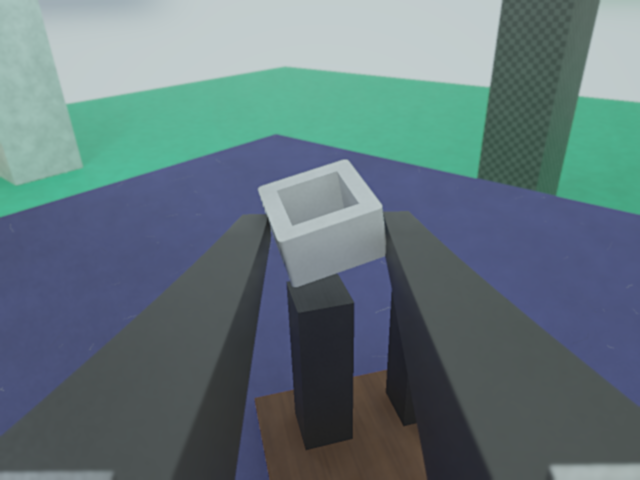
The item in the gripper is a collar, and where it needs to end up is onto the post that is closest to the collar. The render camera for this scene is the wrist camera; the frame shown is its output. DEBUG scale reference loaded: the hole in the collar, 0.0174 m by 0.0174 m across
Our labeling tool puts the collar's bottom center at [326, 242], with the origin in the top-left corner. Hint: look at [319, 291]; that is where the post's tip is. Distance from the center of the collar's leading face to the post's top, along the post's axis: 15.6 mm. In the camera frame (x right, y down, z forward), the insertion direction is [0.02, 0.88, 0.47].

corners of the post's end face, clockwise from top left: [286, 281], [337, 273], [354, 302], [297, 312]
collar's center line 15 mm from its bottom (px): [316, 198]
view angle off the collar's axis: 50°
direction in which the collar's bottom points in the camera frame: [0.18, 0.75, 0.63]
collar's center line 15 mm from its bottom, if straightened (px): [325, 192]
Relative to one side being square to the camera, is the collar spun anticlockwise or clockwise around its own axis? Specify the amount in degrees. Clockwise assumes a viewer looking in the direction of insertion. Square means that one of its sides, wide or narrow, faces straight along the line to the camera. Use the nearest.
anticlockwise, 9°
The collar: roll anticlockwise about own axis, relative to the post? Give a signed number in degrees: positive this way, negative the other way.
1
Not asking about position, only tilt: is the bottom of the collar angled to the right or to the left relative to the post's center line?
right
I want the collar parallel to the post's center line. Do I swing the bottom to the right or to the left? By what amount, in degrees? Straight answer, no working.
left, 9°
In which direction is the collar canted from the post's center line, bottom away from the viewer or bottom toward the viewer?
away
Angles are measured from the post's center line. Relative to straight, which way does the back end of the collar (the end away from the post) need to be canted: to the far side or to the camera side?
Far side
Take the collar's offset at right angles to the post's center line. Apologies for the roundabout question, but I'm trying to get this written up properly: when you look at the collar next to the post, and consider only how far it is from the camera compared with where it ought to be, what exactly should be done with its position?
Move it closer to the camera
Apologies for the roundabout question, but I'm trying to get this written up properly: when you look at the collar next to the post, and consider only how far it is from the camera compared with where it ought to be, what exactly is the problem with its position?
It's too far from the camera
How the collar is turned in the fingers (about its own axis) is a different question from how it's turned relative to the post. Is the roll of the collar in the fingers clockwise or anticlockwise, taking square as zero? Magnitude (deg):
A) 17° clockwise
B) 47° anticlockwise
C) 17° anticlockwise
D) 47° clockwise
C
